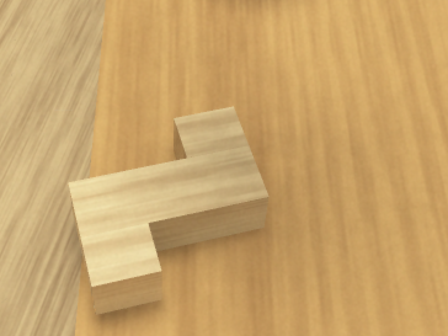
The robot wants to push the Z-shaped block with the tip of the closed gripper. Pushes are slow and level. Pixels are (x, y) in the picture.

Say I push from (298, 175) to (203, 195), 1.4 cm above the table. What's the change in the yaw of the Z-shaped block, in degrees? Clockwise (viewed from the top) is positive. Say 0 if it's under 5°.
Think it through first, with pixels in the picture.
In the picture, it goes mostly left.
The center of mass is at (168, 205).
The push's line passes through the center of mass.
Pushing left, through the center of mass, slides it with almost no turn.
Answer: 0
